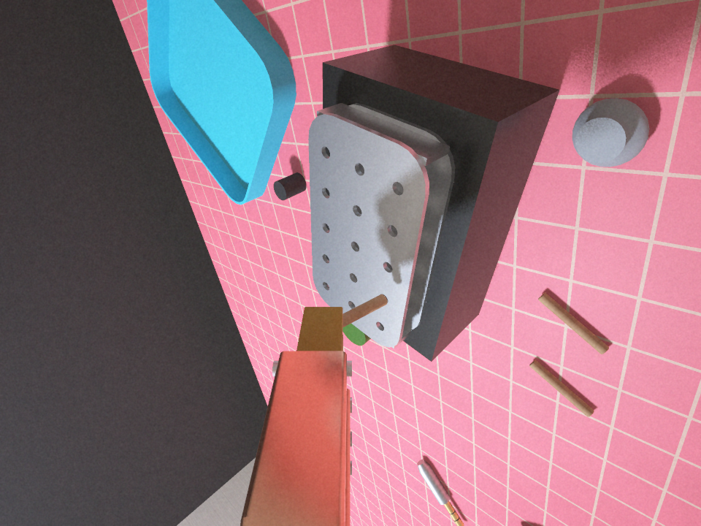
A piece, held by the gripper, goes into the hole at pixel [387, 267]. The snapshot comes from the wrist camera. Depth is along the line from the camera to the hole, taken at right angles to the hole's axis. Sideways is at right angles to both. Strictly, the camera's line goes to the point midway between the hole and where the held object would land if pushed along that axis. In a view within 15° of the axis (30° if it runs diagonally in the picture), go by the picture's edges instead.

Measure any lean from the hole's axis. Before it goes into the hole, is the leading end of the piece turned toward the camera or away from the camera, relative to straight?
toward

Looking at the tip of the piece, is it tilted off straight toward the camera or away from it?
Toward

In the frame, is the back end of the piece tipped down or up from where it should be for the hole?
up

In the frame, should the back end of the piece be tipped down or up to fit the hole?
down

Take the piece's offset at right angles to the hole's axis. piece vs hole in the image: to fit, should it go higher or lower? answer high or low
high
